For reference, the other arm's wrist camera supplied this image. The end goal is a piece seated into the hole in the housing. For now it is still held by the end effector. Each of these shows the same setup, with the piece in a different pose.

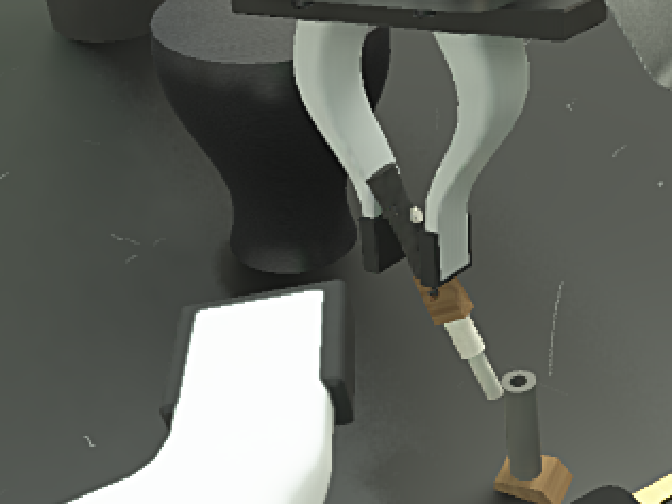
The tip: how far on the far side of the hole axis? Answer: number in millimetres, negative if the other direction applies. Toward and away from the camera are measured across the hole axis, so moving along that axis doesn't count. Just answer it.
-8
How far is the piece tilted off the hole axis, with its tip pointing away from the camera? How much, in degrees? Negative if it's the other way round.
-13
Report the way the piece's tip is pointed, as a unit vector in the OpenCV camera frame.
[0.48, 0.78, 0.41]

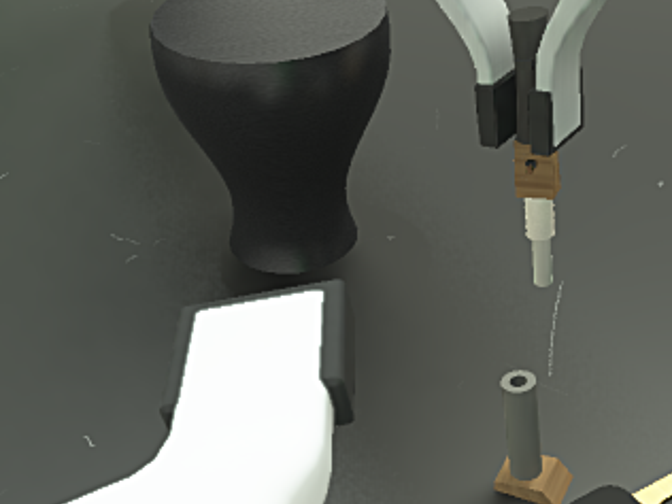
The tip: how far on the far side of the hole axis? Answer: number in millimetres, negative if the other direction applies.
5
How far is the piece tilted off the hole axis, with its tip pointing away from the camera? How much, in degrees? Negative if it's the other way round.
0
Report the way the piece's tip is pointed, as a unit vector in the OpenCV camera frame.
[0.17, 0.73, 0.66]

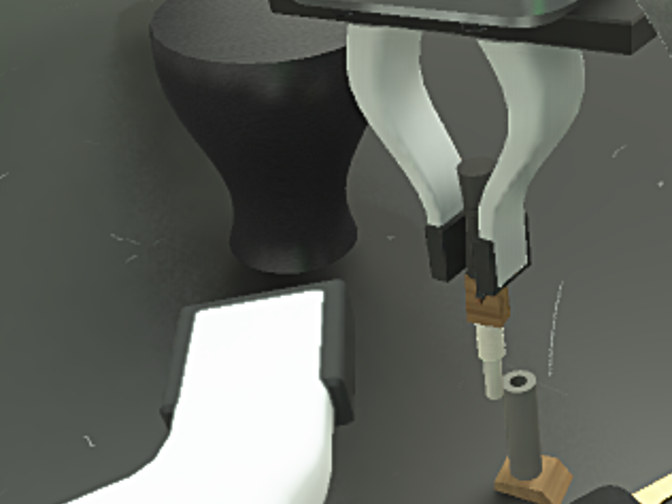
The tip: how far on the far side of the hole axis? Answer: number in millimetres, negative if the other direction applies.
-9
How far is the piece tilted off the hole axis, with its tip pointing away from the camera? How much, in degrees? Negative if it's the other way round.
2
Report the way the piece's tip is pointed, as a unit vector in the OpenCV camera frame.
[0.16, 0.71, 0.69]

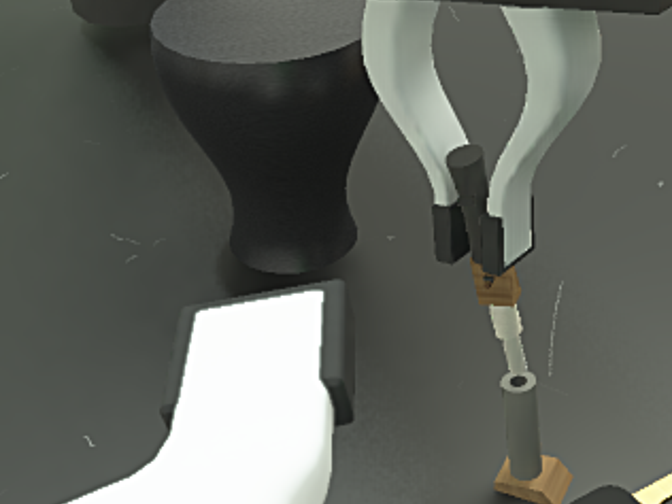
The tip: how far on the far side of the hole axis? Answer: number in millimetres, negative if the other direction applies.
-1
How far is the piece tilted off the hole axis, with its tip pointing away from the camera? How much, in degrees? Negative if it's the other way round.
6
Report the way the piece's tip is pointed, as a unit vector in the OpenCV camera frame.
[0.30, 0.64, 0.71]

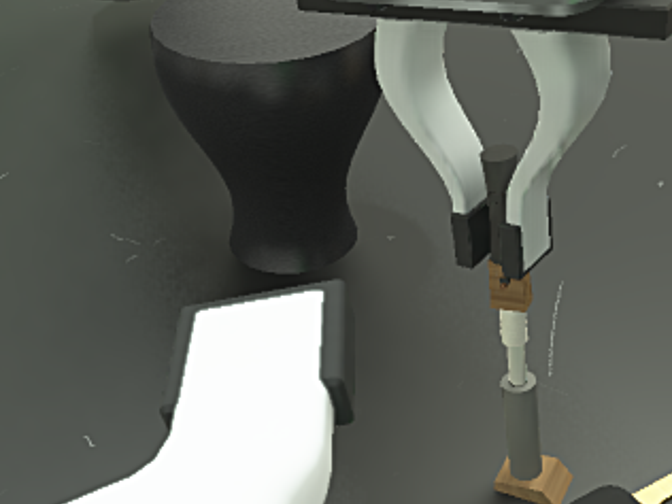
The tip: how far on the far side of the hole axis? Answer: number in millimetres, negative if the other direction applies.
0
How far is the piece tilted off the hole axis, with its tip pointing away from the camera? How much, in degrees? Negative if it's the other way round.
0
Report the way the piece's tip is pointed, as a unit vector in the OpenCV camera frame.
[0.18, 0.73, 0.66]
